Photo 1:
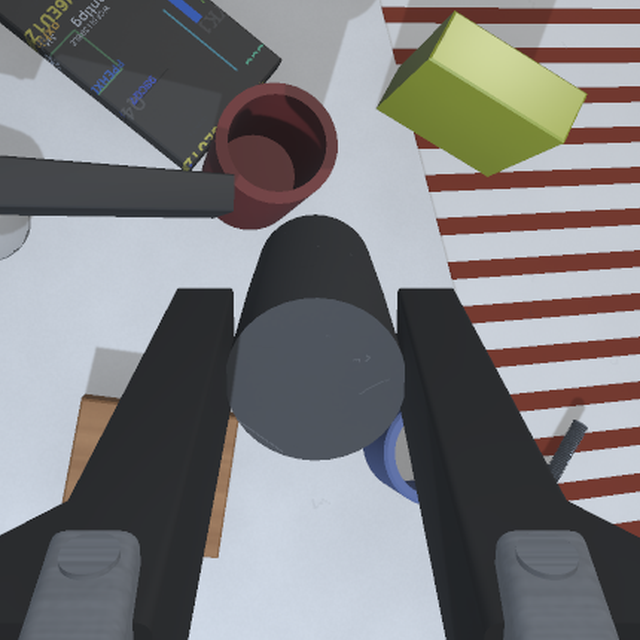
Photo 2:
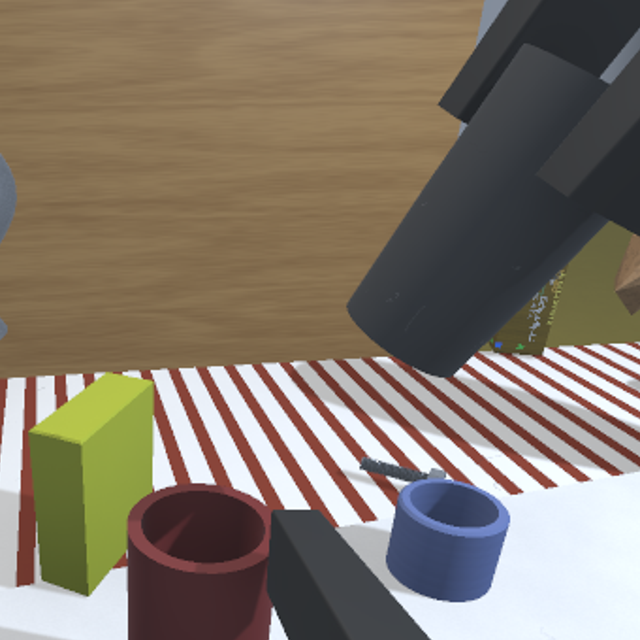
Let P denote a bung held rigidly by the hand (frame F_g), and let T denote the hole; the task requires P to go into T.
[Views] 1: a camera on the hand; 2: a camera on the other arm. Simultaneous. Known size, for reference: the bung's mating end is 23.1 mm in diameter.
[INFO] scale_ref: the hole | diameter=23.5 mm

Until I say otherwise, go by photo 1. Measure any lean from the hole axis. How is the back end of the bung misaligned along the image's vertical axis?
Tilted down

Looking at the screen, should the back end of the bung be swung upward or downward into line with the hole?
upward

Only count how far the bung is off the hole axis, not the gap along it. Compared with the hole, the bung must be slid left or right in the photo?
Left

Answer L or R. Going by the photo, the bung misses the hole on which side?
R

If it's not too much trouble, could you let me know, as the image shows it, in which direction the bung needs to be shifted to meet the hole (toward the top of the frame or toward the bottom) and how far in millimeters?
Toward the top of the frame, 32.0 mm

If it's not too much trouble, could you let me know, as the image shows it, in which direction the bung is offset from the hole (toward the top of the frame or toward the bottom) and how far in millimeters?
Toward the bottom of the frame, 32.0 mm

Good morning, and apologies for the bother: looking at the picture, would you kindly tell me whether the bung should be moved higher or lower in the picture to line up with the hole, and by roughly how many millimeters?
Higher, by 32.0 mm

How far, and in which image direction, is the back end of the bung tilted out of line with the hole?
10° to the left

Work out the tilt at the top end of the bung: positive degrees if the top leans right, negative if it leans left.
-10°
